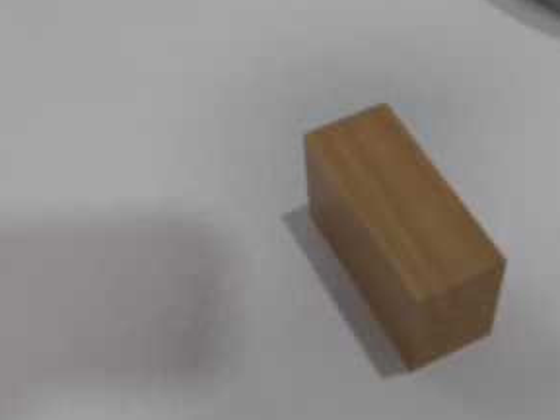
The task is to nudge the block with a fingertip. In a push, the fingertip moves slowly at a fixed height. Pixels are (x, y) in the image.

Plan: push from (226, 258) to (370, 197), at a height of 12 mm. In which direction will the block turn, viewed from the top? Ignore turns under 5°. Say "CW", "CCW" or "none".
CW
